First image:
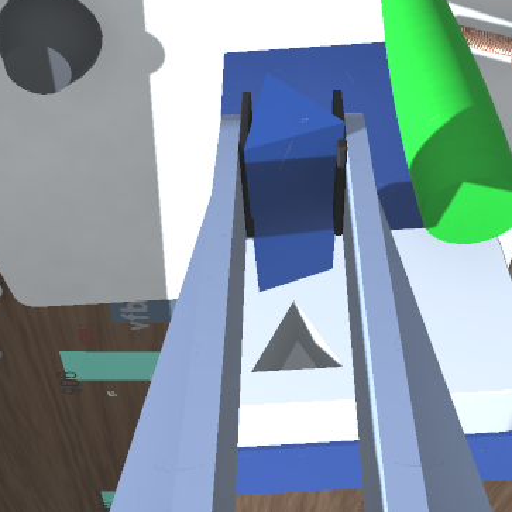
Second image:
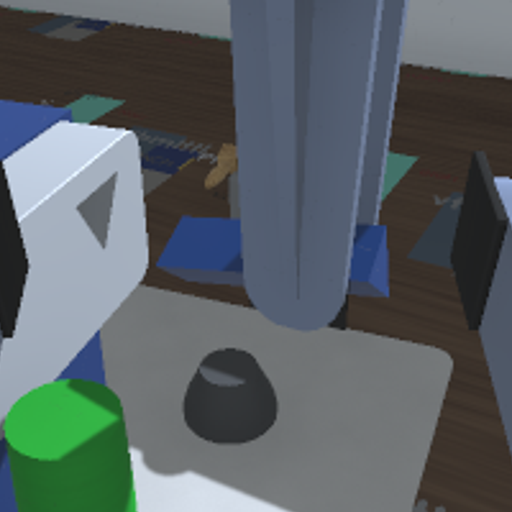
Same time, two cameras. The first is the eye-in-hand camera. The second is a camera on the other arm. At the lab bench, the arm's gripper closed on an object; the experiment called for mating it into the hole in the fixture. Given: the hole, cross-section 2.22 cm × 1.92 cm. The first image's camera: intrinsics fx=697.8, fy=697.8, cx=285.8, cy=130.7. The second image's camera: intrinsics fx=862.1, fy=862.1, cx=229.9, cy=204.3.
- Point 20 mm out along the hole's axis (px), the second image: [168, 221]
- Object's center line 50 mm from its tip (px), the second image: [359, 266]
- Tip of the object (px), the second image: [175, 254]
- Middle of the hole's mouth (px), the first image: [295, 345]
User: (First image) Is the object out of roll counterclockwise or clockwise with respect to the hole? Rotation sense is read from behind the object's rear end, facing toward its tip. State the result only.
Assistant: Counterclockwise
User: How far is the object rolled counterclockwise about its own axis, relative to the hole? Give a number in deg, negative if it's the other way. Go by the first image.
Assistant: 16
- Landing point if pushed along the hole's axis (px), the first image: [293, 310]
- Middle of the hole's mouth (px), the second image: [100, 209]
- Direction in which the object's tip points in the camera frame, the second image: [-0.90, -0.03, 0.44]
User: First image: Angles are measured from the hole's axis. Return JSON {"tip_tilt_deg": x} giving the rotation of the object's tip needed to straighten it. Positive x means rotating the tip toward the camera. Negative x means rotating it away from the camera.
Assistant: {"tip_tilt_deg": 9}
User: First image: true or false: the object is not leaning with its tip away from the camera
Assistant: false
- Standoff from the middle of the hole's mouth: 21 mm
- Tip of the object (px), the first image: [288, 261]
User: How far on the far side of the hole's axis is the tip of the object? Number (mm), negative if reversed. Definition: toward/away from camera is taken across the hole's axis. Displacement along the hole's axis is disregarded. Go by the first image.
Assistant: 10
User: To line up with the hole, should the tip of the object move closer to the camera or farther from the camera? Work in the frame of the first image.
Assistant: Closer
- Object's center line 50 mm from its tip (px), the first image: [285, 132]
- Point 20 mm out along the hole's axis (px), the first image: [291, 300]
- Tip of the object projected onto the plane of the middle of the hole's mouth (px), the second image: [104, 241]
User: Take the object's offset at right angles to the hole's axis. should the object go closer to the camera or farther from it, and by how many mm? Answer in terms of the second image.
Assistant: closer to the camera, 5 mm
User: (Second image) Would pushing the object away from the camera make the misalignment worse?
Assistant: Yes
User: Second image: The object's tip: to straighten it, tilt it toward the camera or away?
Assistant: Toward, by 7°.
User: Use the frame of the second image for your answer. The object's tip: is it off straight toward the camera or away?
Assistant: Away, by 7°.
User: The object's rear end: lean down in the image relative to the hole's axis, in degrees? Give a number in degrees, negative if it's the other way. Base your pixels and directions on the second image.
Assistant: -6
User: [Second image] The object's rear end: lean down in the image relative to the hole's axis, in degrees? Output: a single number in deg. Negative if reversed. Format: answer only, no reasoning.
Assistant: -6
